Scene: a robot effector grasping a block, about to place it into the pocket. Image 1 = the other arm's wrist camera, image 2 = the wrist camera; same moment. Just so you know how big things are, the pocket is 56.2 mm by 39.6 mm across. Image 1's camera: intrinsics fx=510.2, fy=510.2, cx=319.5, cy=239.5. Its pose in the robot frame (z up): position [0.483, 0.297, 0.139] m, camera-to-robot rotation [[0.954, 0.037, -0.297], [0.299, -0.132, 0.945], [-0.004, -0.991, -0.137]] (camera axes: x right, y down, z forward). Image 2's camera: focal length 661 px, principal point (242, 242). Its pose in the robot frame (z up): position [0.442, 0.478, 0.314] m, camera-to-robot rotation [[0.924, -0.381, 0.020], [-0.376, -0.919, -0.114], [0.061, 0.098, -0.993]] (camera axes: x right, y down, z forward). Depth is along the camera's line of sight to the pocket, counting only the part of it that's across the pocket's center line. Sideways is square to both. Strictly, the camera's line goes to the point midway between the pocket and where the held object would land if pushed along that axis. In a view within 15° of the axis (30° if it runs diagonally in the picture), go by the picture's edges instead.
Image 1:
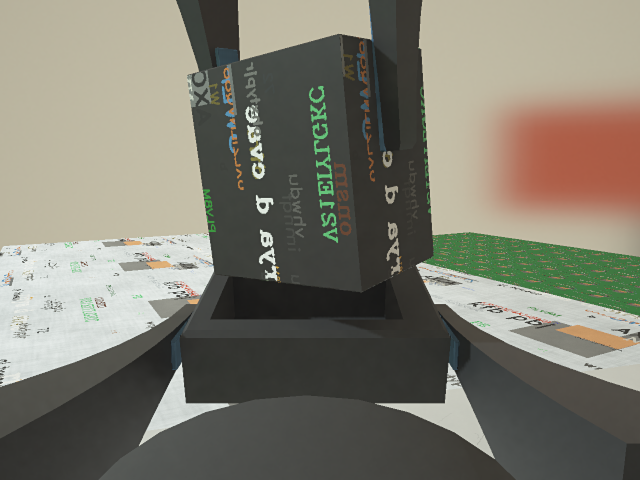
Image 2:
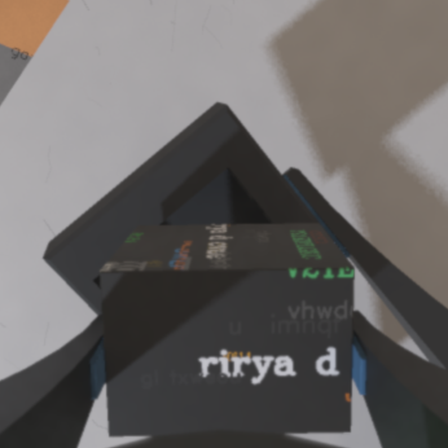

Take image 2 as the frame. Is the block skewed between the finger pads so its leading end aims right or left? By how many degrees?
0 degrees
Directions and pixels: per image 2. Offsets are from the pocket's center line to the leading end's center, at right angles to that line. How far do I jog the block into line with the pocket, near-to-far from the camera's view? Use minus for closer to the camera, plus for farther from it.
-5.6 mm
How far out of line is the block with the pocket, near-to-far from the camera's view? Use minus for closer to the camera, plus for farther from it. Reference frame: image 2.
+5.6 mm
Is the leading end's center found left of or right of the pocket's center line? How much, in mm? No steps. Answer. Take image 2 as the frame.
6.1 mm right
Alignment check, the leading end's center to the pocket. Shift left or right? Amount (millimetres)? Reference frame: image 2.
6.1 mm left
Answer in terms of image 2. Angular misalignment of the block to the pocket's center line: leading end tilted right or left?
Right
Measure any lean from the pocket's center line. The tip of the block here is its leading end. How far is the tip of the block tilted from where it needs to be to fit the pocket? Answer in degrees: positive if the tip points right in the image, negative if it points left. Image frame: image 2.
+8°
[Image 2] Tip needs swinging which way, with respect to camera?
Toward the camera.
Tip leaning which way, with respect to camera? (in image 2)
Away from the camera.
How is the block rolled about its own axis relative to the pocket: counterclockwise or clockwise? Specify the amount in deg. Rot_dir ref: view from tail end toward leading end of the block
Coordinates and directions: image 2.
38 degrees clockwise
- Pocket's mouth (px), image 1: (308, 291)
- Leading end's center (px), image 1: (322, 266)
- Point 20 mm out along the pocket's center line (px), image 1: (307, 233)
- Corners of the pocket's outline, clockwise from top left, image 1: (232, 268), (386, 268), (403, 319), (209, 319)
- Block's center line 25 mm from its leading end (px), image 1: (314, 184)
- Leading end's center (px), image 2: (229, 285)
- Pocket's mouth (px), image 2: (199, 268)
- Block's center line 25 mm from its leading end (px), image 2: (229, 308)
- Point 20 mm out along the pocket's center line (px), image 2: (208, 287)
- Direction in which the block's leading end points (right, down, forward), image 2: [-0.02, -0.19, 0.98]
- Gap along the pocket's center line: 11.6 mm
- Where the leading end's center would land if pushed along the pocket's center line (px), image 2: (223, 275)
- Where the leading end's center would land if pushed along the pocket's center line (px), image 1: (322, 300)
